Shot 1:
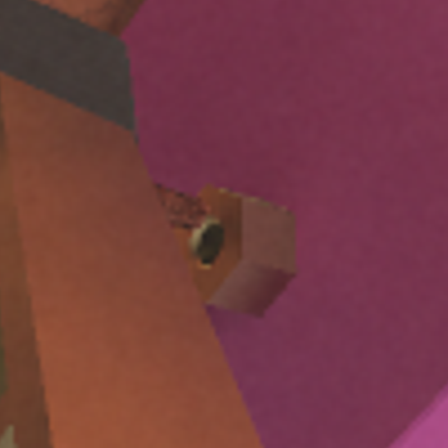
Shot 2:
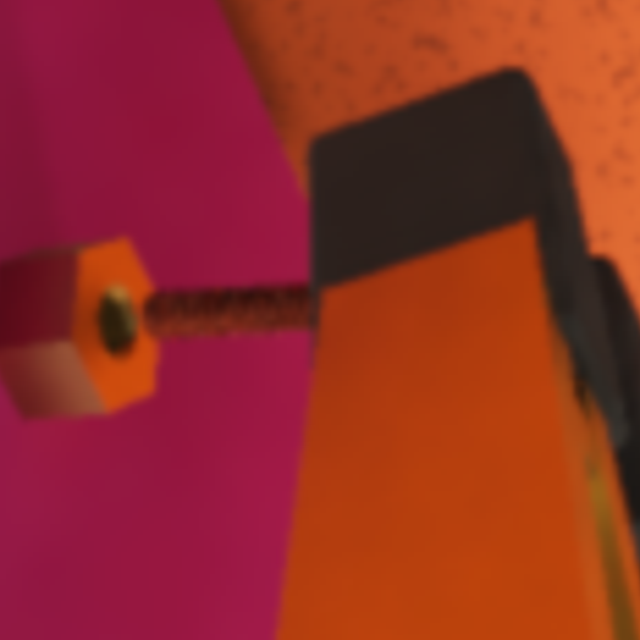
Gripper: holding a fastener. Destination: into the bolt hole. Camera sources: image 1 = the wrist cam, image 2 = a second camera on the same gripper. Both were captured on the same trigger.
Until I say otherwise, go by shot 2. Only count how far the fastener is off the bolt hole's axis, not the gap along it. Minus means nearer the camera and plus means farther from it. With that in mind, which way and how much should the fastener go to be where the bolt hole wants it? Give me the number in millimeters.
-2 mm
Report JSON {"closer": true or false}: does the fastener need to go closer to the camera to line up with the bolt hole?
{"closer": true}
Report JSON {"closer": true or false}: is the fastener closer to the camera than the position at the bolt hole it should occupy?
{"closer": false}
